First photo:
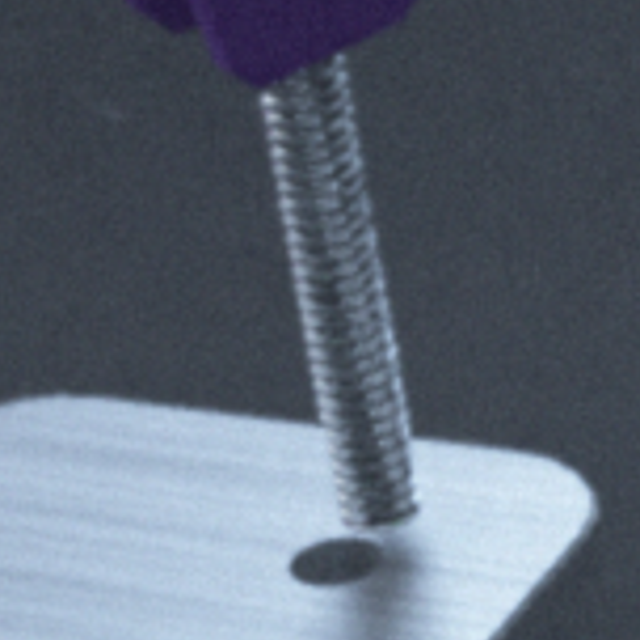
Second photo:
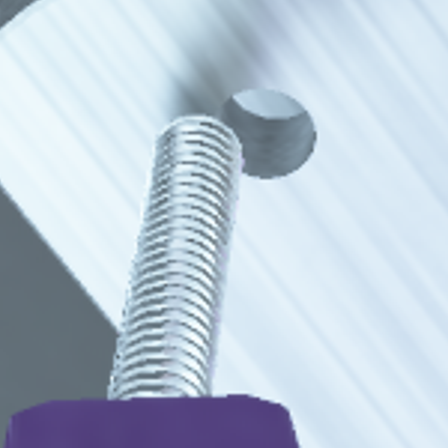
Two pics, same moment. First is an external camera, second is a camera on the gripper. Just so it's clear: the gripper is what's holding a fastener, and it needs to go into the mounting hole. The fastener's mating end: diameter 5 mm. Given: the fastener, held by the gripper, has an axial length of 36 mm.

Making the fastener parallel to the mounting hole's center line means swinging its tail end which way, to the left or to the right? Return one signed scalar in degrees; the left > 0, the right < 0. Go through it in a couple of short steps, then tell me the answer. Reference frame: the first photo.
Tip at [381, 514]
20 mm back along its center line: [325, 207]
If it were straight, that would be at [333, 203]
The difference has a component of 8.7 px to the left
At about 17.84 px/mm, that's 8.7 / 17.84 = 0.5 mm
Its tail end leans asin(0.5 / 20) = 1° that way, so its tip points to the right
Answer: -1

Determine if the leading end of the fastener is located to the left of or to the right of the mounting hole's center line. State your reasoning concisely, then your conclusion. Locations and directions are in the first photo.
Tip at [381, 514], mounting hole at [336, 561]
Gap along the axis ≈ 1.7 mm
Pushed straight in, it lands at [385, 539]
Its miss has a component of 51.7 px to the right
Scale that way ≈ 17.26 px/mm
Offset = 51.7 / 17.26 = 3.0 mm
Answer: Right

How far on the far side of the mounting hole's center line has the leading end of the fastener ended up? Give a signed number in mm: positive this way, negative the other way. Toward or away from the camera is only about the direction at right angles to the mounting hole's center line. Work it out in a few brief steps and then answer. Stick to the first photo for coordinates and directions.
The first photo: tip at [381, 514], mounting hole at [336, 561]
The second photo: tip at [198, 151], mounting hole at [263, 134]
Let g be the gap along the axis, d the offset away from the first photo's camera, and s the offset to the right in the first photo
s ≈ 3.0 mm
In the first photo it looks 2.2 mm out along the axis: 0.87 g + 0.49 d = 2.2
In the second photo it looks 1.6 mm out along the axis: 0.51 g + 0.83 d - 0.21 s = 1.6
Solving: g = 1.6 mm, d = 1.7 mm
Answer: 1.7

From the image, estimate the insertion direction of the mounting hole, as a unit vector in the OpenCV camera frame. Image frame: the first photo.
[0.11, 0.91, 0.41]

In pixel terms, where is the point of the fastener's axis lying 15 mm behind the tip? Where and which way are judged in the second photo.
[173, 306]

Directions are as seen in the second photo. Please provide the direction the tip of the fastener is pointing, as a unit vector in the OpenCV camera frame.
[0.12, -0.44, 0.89]

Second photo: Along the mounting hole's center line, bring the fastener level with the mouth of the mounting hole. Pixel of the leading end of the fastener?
[201, 136]

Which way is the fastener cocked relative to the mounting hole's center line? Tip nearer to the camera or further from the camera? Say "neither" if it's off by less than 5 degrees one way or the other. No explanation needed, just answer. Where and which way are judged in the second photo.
neither
